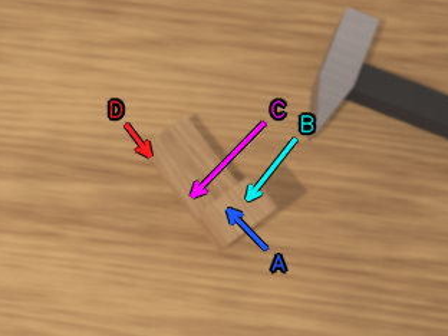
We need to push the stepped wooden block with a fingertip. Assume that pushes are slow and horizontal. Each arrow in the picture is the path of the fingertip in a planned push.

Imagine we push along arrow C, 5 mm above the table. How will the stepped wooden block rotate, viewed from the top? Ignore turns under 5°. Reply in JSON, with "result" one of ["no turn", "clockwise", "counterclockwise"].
{"result": "counterclockwise"}
